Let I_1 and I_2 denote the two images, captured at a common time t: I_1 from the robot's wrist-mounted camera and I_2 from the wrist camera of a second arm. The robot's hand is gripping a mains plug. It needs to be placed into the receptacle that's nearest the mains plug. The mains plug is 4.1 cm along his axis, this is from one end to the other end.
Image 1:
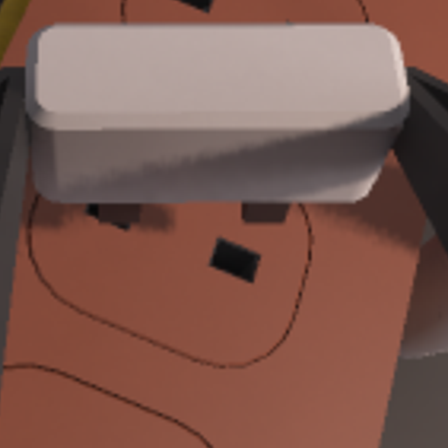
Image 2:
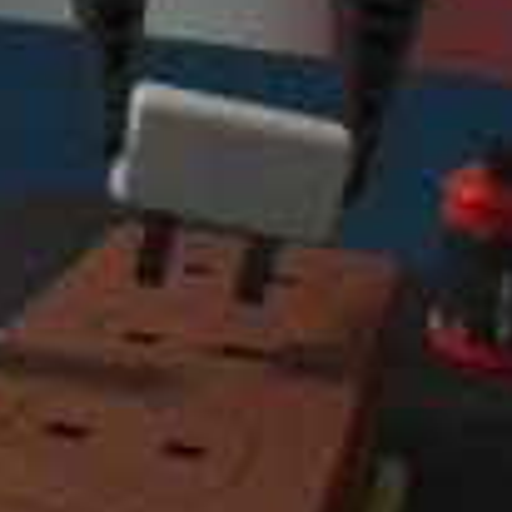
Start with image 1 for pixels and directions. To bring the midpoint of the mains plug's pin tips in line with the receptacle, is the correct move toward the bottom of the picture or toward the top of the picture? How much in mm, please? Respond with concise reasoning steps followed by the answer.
Bottom at [190, 213], receptacle at [173, 233]
Gap along the axis ≈ 11.8 mm
Pushed straight in, it lands at [170, 238]
Its miss has a component of 5.0 px toward the bottom of the picture
Scale that way ≈ 5.79 px/mm
Offset = 5.0 / 5.79 = 0.9 mm
Answer: 0.9 mm up
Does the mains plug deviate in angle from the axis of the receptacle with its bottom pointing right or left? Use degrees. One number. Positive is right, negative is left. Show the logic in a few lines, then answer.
Bottom at [190, 213]
30 mm back along its center line: [207, 114]
If it were straight, that would be at [253, 129]
The difference has a component of 43.3 px left
At about 7.46 px/mm, that's 43.3 / 7.46 = 5.8 mm
Its back end leans asin(5.8 / 30) = 11° that way, so its bottom points right
Answer: +11
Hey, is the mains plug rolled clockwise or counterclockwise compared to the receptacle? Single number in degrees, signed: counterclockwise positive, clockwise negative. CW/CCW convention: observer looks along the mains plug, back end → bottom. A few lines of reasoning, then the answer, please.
Across its bottom, its midline runs from [98, 213] to [282, 212]
Matched to the receptacle, that would run from [103, 185] to [279, 241]
So it's rolled about 20° counterclockwise
Answer: +20
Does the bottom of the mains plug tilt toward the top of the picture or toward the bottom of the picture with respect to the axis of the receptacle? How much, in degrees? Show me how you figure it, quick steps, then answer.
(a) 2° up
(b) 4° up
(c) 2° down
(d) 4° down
Bottom at [190, 213]
30 mm back along its center line: [207, 114]
If it were straight, that would be at [253, 129]
The difference has a component of 13.3 px toward the top of the picture
At about 6.97 px/mm, that's 13.3 / 6.97 = 1.9 mm
Its back end leans asin(1.9 / 30) = 4° that way, so its bottom points toward the bottom of the picture
Answer: d
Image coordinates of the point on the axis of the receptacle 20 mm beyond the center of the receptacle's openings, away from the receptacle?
[208, 187]
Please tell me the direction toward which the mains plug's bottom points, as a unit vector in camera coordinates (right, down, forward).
[0.01, 0.52, 0.85]
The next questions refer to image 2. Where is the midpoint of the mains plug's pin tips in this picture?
[196, 292]
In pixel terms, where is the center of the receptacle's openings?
[192, 345]
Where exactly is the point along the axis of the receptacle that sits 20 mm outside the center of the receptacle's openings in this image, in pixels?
[196, 257]
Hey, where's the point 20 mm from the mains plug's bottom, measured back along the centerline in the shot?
[220, 206]
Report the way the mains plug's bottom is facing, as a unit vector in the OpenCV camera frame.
[-0.22, 0.94, 0.26]
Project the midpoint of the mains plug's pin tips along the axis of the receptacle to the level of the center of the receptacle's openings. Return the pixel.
[194, 343]
